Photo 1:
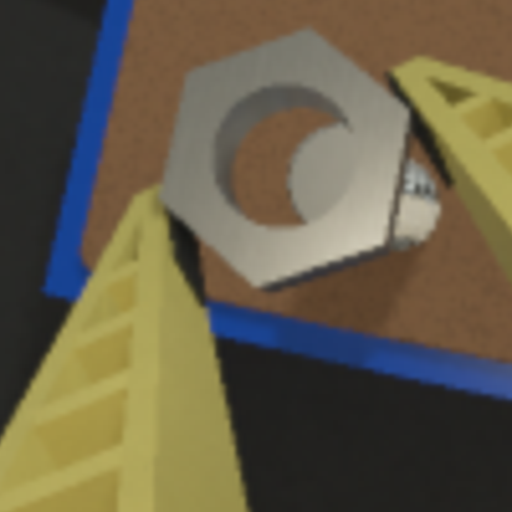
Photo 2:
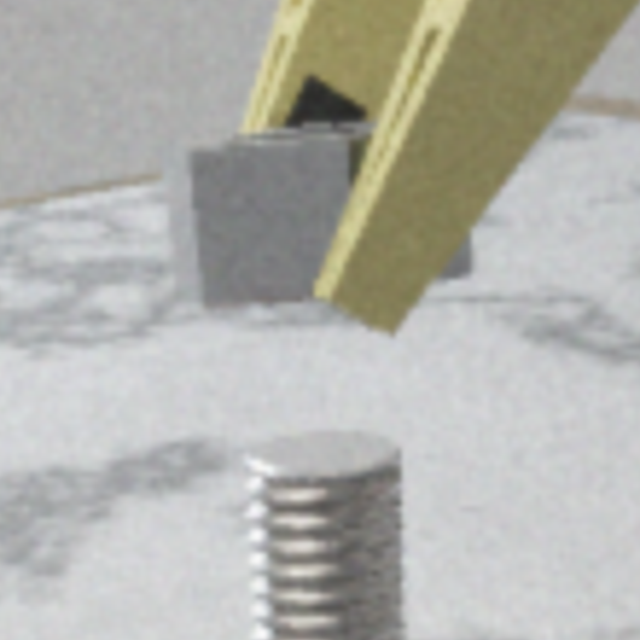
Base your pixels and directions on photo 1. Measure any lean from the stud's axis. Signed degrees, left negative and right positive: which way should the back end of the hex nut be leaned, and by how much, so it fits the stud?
-6°
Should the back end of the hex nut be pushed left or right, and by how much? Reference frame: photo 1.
Left, 6°
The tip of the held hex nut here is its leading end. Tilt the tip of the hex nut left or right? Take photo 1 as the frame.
Right
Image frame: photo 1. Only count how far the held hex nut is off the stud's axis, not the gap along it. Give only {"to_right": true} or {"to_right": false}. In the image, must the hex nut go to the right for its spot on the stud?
{"to_right": true}
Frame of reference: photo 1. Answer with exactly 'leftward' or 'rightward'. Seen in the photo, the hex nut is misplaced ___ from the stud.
leftward
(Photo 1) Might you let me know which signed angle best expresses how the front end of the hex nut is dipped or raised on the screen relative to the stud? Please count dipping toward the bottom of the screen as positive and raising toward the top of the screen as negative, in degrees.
+3°
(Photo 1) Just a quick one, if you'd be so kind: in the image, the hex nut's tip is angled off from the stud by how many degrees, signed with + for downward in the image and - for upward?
+3°
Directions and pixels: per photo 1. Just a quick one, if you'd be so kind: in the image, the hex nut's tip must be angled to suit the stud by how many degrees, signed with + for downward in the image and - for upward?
-3°
